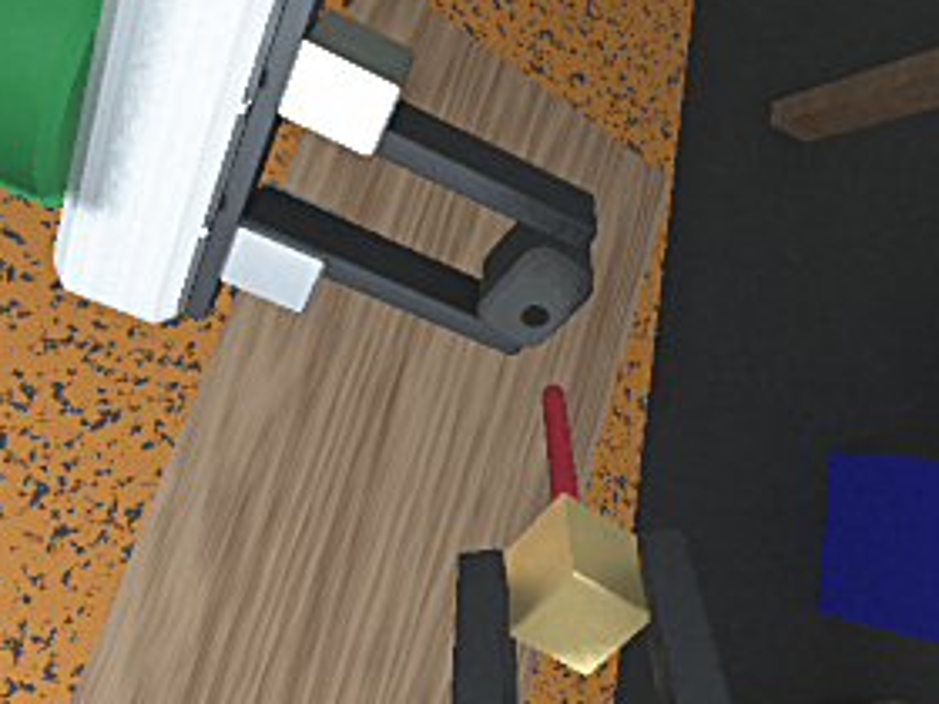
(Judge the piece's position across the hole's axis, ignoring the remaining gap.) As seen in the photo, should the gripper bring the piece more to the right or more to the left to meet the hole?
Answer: It should bring it more to the left.

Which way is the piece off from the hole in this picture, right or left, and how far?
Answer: Right, 4 mm

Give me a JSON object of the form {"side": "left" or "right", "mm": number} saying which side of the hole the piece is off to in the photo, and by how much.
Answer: {"side": "right", "mm": 4}

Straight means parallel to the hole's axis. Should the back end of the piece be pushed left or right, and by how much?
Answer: Left, 3°

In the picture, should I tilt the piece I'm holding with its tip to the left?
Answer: No

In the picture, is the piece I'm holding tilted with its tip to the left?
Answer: Yes

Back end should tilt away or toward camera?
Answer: away

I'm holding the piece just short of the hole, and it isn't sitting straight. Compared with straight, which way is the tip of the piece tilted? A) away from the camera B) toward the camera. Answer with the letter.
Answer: A

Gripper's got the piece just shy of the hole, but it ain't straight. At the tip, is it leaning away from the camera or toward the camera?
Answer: Away
